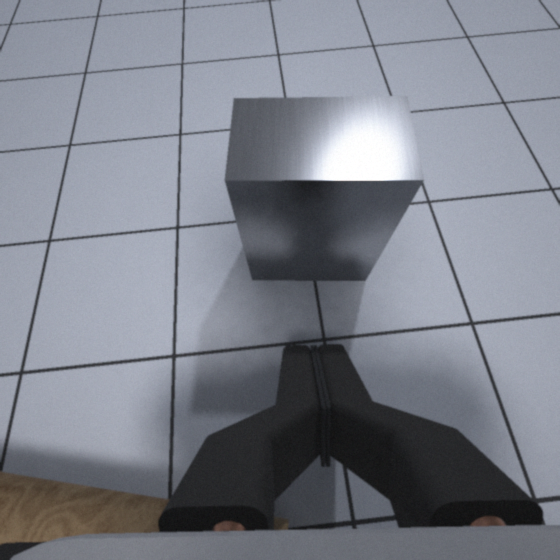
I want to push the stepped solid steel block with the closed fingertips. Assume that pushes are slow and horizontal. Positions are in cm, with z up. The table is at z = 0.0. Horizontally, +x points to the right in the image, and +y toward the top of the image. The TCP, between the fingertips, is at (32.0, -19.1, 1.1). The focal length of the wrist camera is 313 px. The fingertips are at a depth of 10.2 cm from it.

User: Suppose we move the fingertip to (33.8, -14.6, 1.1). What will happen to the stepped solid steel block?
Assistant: It slides, and turns counterclockwise by about 15° (seen from above).

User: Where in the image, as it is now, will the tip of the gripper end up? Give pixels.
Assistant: (355, 247)

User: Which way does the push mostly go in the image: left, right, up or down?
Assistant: up

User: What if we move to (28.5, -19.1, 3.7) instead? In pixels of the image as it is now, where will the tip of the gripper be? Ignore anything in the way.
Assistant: (184, 355)
